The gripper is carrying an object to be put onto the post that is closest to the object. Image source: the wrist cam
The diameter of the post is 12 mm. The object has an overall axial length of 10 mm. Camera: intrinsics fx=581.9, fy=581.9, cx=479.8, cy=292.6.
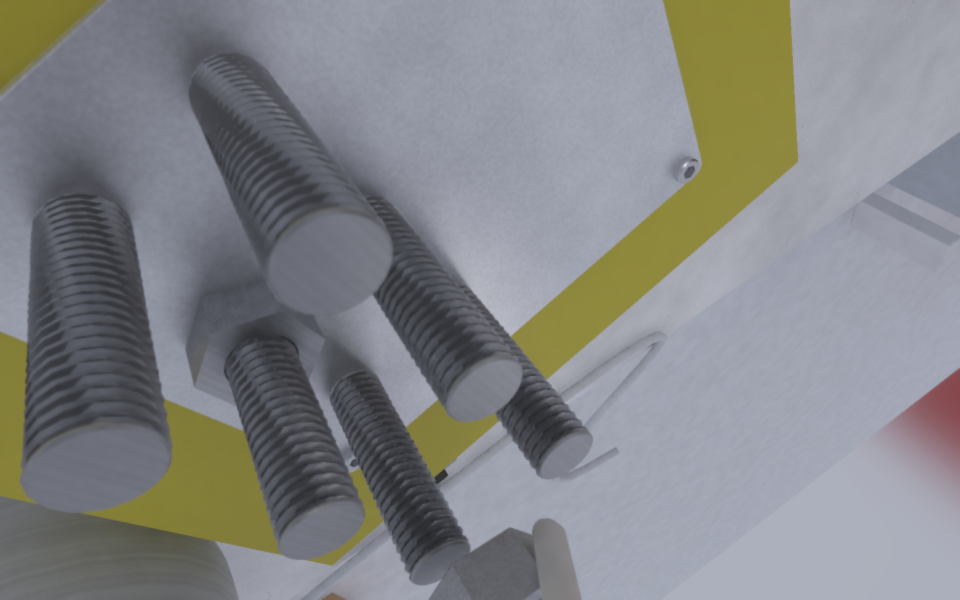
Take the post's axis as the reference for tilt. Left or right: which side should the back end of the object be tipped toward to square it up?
Left
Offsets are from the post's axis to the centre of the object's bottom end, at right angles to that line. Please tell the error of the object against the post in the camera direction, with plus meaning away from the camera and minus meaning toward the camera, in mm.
-1 mm
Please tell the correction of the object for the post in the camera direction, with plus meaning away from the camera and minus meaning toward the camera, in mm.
+1 mm
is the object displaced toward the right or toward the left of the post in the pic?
toward the right
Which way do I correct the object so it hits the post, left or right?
left
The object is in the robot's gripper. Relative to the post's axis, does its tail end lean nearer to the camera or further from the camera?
further
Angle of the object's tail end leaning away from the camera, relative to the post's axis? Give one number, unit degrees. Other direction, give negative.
3
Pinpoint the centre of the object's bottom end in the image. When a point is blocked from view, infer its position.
[480, 568]
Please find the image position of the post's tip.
[442, 564]
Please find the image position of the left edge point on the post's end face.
[412, 583]
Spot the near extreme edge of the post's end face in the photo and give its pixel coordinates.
[435, 552]
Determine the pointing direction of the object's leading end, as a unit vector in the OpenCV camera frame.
[-0.54, -0.59, 0.60]
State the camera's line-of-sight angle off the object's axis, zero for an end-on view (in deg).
73
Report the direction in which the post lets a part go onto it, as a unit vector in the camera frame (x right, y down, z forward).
[-0.48, -0.58, 0.66]
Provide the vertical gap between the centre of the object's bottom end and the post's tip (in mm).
4
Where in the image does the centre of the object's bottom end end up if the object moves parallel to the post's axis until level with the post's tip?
[468, 546]
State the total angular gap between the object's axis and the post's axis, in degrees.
4
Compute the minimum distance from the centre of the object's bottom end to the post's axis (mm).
5
